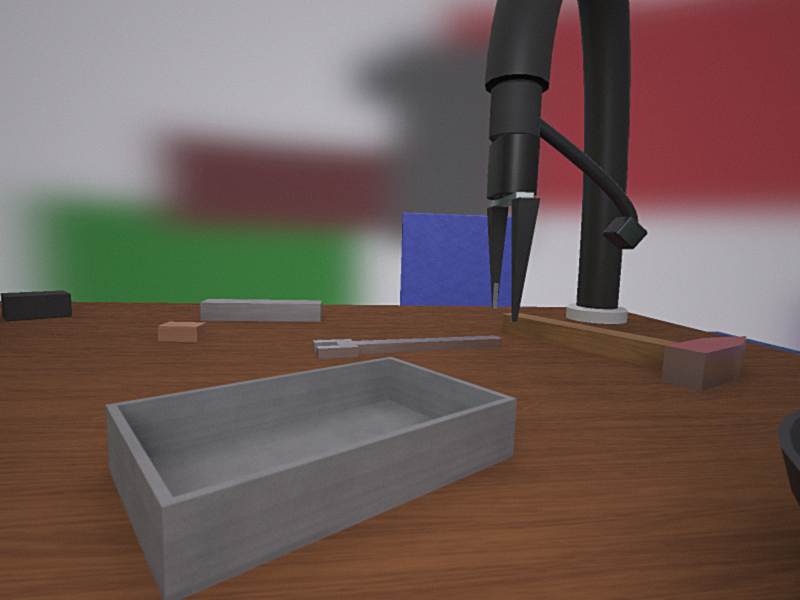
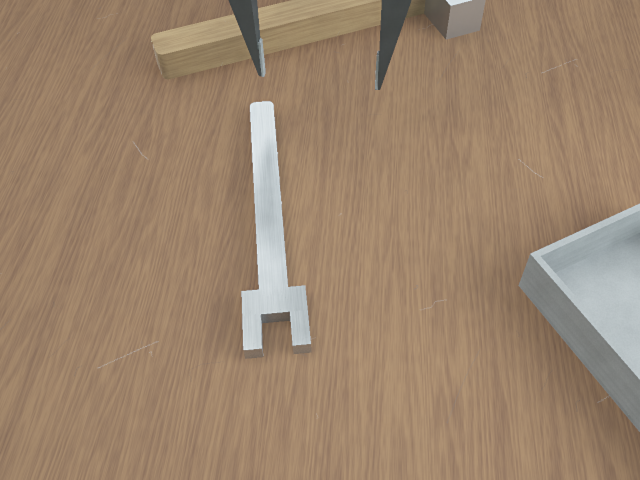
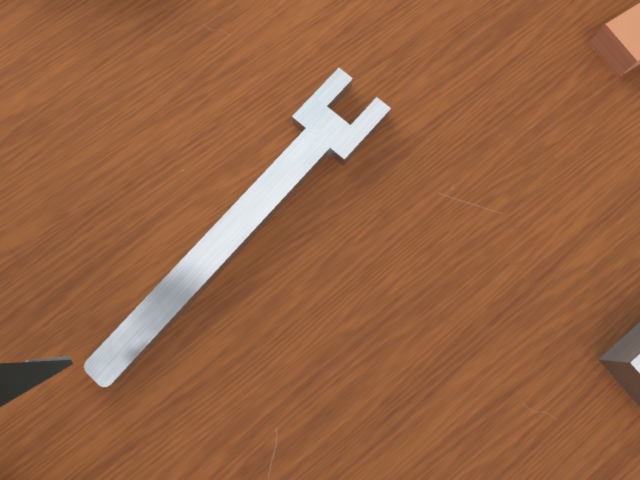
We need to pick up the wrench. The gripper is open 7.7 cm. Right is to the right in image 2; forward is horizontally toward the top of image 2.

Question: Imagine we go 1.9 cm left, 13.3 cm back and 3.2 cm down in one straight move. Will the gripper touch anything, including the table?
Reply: No
